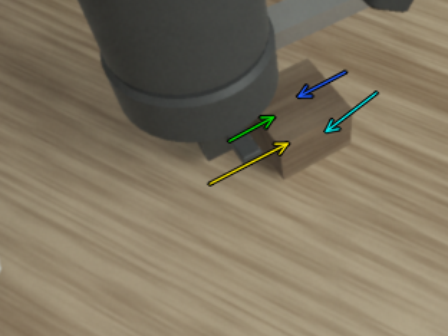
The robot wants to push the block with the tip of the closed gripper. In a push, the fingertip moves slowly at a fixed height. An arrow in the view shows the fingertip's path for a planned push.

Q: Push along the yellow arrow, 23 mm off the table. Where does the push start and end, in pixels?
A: From (209, 183) to (287, 143)

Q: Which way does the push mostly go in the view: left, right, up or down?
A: right

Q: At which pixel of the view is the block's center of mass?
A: (295, 118)

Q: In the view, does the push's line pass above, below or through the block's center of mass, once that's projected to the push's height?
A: Below it

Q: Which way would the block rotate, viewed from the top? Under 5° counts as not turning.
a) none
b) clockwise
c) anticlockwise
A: c
